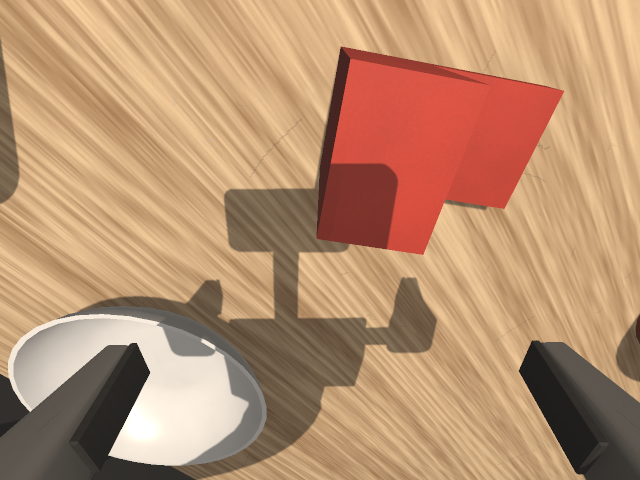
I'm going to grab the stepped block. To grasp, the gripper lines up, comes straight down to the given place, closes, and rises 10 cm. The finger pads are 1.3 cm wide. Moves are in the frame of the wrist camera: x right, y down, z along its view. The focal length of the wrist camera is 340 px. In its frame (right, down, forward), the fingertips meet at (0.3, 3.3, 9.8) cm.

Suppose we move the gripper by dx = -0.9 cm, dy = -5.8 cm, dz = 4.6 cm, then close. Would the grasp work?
Yes.

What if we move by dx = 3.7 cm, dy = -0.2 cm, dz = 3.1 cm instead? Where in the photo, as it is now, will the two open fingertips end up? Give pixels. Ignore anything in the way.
(283, 324) and (573, 322)

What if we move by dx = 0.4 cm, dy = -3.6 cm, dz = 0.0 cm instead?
(159, 233) and (539, 227)

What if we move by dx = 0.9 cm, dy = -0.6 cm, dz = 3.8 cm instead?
(214, 311) and (488, 308)
